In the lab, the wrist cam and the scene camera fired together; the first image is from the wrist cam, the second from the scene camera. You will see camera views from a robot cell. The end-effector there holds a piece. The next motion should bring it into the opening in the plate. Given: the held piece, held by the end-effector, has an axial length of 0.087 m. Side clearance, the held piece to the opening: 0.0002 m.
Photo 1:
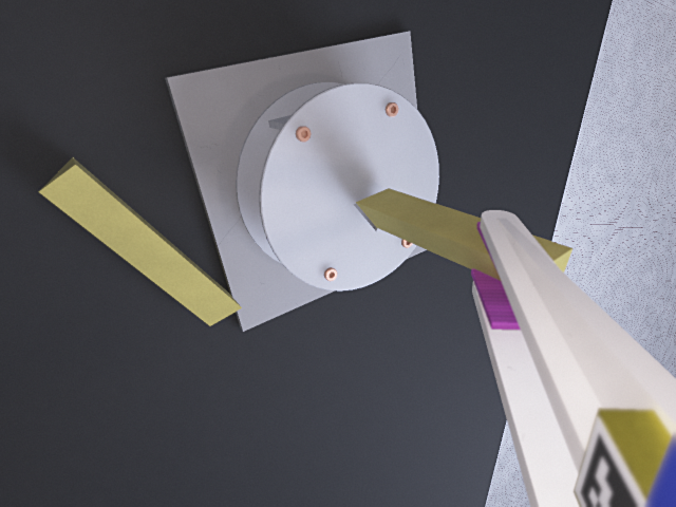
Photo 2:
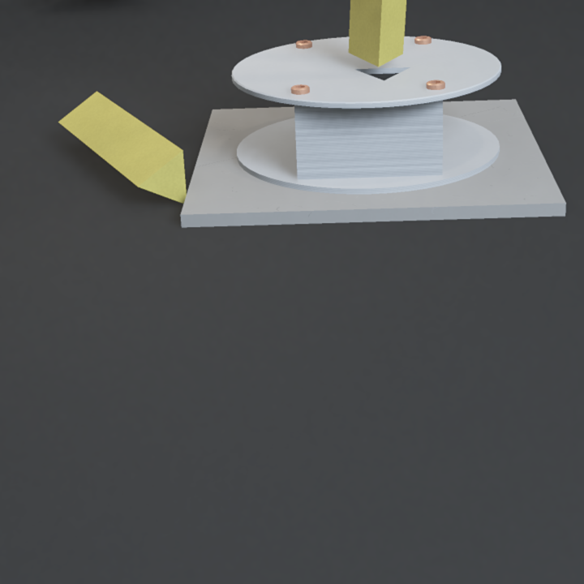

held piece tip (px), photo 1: [373, 206]
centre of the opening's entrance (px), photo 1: [373, 209]
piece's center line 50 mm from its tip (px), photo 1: [460, 239]
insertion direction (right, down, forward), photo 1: [-0.52, -0.29, 0.81]
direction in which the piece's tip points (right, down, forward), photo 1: [-0.58, -0.30, 0.76]
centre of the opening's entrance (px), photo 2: [382, 72]
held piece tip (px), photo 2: [376, 57]
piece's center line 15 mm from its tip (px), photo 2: [378, 13]
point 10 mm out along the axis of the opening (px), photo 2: [382, 42]
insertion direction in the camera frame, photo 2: [0.04, 0.91, 0.40]
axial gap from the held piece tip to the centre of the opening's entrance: 4.2 mm
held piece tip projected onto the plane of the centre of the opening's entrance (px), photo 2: [376, 70]
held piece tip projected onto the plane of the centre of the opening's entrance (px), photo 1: [368, 204]
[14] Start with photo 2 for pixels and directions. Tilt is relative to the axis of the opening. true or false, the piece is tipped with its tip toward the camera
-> false
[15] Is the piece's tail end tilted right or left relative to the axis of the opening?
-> right
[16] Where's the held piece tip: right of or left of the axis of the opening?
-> left
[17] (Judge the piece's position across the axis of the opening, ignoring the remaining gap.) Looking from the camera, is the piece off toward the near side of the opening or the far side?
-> Far side
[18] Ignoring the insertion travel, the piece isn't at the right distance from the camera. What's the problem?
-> It's too far from the camera.
